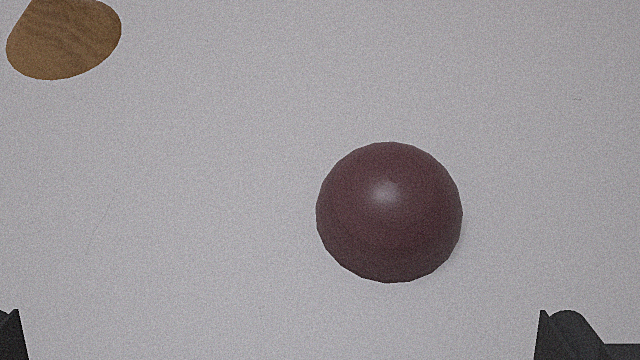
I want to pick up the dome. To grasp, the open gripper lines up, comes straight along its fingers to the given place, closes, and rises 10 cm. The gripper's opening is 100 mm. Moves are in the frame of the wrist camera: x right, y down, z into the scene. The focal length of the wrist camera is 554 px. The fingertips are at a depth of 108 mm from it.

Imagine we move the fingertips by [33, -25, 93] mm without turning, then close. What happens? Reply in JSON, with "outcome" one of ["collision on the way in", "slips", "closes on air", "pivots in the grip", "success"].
{"outcome": "success"}

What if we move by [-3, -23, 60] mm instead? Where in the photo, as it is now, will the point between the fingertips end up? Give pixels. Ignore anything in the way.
[283, 205]

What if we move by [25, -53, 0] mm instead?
[404, 67]

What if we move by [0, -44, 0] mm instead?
[278, 111]

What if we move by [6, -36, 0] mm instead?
[307, 154]

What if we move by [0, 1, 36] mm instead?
[288, 303]

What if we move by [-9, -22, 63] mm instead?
[263, 207]
